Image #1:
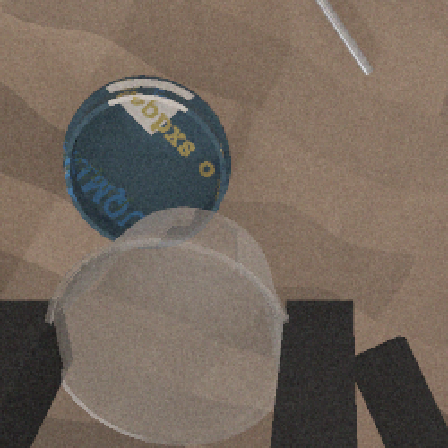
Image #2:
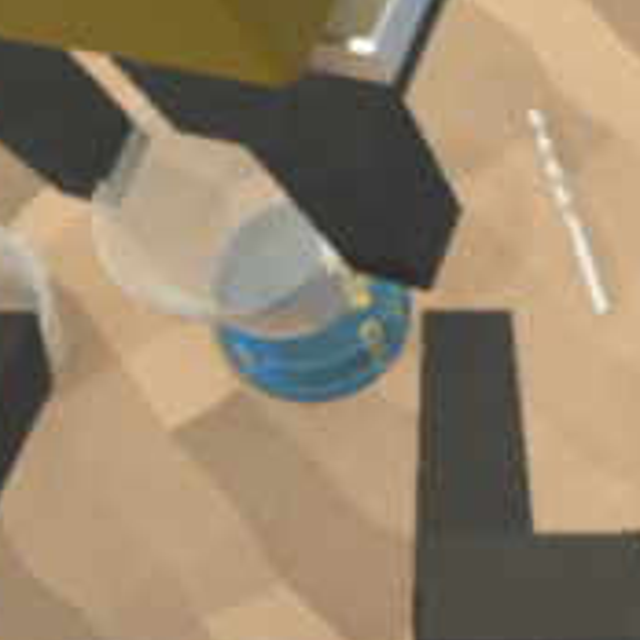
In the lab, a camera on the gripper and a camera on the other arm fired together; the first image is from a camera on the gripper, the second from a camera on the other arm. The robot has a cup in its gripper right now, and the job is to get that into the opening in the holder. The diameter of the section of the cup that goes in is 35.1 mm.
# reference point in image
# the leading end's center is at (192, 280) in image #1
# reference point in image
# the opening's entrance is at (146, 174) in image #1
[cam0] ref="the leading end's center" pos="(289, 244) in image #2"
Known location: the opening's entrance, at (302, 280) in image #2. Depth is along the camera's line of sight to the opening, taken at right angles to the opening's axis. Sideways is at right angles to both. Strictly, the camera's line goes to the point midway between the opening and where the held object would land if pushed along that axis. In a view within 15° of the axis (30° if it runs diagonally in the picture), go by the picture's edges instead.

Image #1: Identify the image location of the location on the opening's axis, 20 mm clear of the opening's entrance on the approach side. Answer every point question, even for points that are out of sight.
(143, 196)

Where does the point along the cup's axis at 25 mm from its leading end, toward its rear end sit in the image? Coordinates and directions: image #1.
(172, 341)

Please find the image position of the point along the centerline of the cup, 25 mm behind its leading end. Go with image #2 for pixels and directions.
(233, 183)

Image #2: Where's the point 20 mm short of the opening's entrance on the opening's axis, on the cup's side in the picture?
(288, 240)

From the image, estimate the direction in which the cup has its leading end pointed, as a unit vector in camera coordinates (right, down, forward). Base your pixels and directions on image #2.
[0.23, 0.31, 0.92]

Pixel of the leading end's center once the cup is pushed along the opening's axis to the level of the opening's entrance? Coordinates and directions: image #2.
(325, 341)

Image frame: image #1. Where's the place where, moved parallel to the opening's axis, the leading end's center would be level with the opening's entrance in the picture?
(190, 215)

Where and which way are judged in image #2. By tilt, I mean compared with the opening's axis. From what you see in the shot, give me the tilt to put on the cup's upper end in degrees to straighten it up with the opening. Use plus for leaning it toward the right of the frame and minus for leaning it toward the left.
12°

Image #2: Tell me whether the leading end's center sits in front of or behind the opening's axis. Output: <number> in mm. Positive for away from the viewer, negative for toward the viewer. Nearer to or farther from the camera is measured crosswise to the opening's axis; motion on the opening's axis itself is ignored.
-15.8

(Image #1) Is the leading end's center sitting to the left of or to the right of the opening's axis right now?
right
